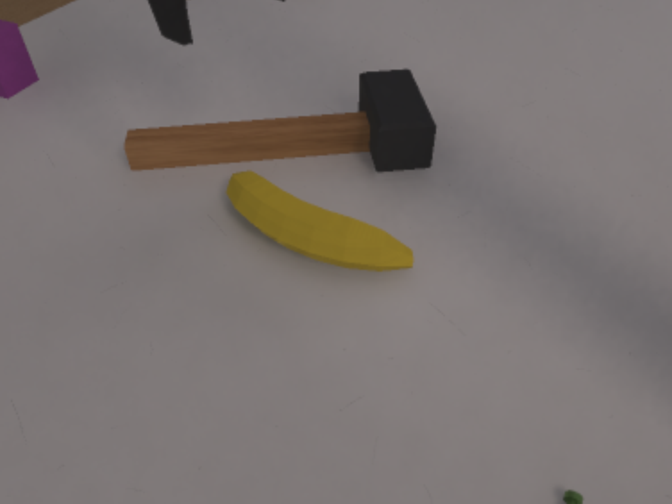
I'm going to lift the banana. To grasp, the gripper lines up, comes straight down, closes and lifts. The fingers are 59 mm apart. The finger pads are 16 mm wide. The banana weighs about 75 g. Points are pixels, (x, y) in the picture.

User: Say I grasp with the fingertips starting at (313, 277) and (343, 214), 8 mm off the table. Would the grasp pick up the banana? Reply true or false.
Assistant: true
